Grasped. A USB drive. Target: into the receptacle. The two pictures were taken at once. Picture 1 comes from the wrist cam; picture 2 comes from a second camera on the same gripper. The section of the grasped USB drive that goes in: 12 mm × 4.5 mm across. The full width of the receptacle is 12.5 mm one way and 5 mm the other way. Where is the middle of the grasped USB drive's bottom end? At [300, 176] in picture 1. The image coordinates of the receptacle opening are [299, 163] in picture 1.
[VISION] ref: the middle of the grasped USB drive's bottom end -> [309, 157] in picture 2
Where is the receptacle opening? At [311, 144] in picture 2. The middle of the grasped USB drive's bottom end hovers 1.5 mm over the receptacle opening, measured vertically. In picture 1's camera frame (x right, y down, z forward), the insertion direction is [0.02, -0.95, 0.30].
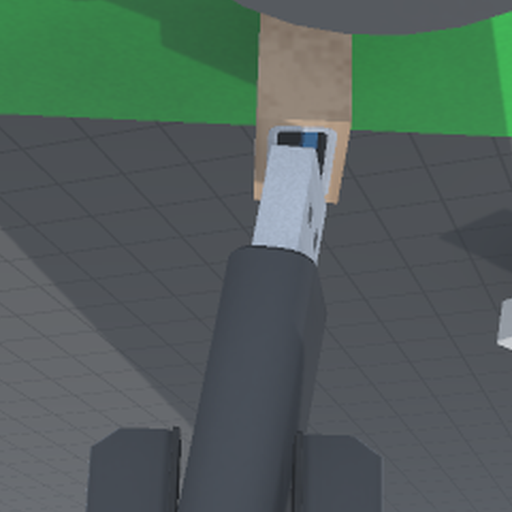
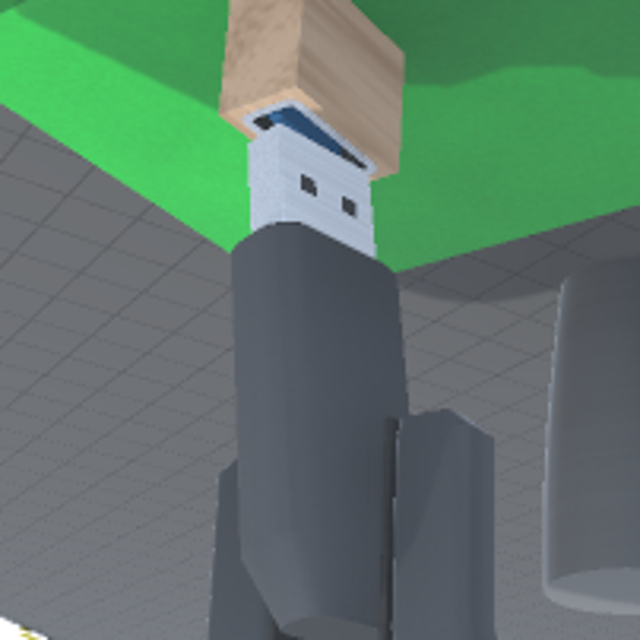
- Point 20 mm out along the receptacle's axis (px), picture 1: [295, 345]
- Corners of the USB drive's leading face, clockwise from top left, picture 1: [271, 142], [316, 146], [327, 207], [285, 203]
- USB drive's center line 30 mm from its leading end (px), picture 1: [248, 452]
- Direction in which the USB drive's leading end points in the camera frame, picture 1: [0.17, -0.94, 0.30]
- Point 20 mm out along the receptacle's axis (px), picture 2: [297, 333]
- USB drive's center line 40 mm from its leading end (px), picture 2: [333, 546]
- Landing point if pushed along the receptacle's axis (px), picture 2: [310, 144]
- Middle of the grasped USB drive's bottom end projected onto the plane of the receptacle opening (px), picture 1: [300, 163]
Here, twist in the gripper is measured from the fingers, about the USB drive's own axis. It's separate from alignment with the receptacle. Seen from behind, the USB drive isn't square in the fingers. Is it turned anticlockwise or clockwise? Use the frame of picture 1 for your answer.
anticlockwise
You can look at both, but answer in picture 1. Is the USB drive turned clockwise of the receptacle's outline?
No.
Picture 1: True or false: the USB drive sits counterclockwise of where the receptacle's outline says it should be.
True.
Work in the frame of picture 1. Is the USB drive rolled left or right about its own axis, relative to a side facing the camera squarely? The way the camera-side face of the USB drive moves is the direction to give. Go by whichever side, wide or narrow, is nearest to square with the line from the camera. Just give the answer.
Left
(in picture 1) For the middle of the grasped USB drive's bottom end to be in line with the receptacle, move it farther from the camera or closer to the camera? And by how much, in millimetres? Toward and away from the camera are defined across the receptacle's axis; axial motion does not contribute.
0.0 mm
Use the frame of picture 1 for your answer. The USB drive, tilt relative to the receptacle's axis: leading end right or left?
Right
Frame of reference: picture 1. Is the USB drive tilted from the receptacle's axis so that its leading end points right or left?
Right
